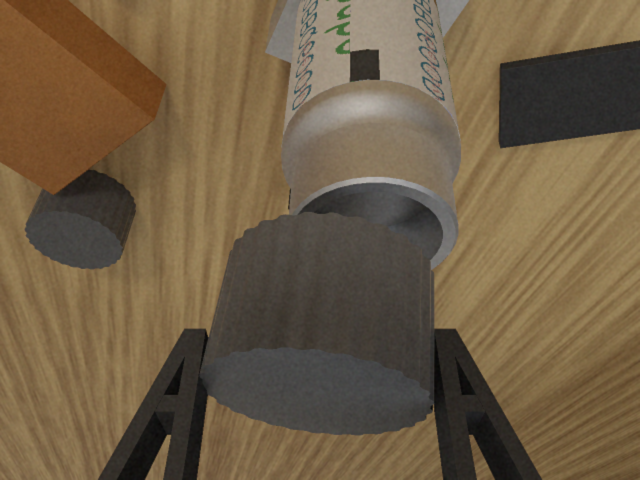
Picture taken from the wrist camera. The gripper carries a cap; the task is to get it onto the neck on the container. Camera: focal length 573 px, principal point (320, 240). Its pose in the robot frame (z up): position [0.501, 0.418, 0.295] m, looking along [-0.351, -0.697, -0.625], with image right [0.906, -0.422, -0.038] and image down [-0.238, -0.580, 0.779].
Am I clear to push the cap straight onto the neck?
Not yet. Tilt the cap's back end 5° right and 3° towards the camera, pivoting on its leading end. Shift the cap 9.6 mm right and 2.9 mm towards the camera. Then slide it straight on.

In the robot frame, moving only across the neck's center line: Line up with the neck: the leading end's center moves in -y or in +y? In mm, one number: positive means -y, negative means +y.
1.1

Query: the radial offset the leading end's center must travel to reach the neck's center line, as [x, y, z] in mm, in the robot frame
[10.0, -1.1, 0.0]

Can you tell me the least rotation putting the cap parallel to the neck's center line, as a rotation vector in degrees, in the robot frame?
[-1, 6, 0]
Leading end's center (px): (330, 275)
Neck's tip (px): (372, 239)
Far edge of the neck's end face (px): (369, 285)
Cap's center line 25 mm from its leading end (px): (317, 378)
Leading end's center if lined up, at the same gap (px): (372, 268)
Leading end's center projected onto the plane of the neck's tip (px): (331, 247)
